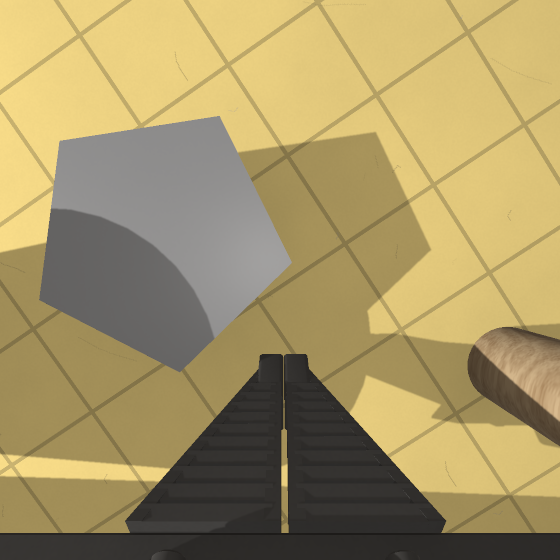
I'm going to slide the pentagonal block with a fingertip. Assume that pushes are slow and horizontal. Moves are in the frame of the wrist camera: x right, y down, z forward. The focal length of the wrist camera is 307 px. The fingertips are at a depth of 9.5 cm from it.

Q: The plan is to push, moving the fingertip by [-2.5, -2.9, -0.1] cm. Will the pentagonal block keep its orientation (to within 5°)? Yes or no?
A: Yes
